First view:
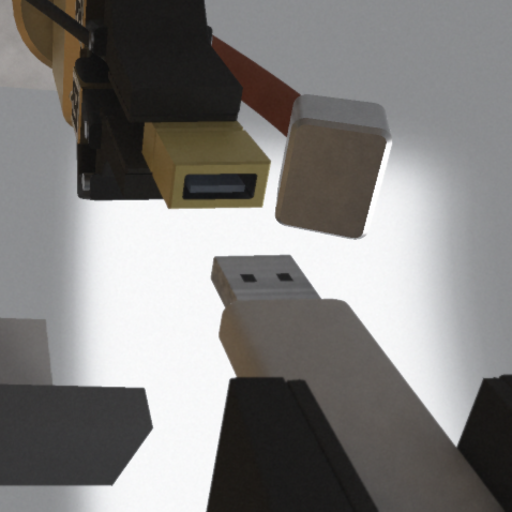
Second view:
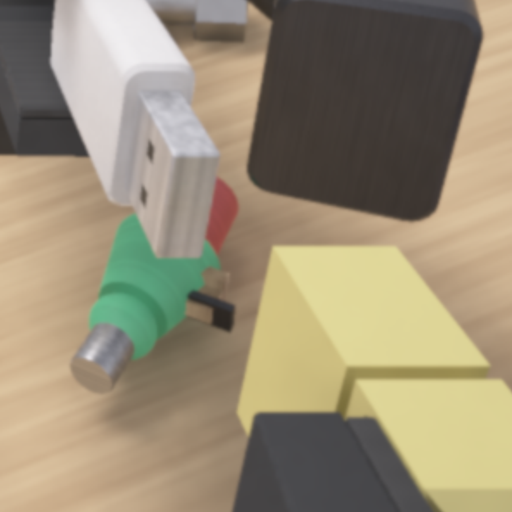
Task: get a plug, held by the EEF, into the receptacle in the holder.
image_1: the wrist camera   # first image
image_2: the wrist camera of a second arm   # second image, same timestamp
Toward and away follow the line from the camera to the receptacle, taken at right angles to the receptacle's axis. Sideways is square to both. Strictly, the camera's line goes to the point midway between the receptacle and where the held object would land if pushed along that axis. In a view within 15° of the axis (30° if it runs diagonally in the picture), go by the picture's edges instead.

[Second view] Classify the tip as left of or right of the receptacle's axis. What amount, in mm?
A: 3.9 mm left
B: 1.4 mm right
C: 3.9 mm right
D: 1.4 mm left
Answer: A
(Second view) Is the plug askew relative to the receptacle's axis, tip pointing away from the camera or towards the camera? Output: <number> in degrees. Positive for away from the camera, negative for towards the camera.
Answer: +1
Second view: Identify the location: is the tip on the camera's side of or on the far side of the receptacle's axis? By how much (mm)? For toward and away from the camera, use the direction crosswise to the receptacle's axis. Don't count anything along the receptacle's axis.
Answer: 2.6 mm to the camera's side
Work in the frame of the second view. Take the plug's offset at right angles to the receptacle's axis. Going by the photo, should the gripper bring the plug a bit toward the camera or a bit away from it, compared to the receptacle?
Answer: A bit away from the camera, 2.6 mm.
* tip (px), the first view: (249, 266)
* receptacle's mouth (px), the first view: (219, 186)
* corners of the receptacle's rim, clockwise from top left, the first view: (185, 174), (257, 173), (253, 198), (181, 199)
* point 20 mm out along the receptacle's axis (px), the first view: (262, 254)
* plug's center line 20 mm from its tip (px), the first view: (307, 363)
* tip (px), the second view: (188, 207)
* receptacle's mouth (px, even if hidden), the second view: (310, 329)
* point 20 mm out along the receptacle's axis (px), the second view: (224, 187)
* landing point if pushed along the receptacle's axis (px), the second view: (252, 328)
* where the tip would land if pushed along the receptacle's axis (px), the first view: (216, 209)
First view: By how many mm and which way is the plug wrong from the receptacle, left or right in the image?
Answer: 2.5 mm left
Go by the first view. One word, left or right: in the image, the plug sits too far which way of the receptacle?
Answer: left
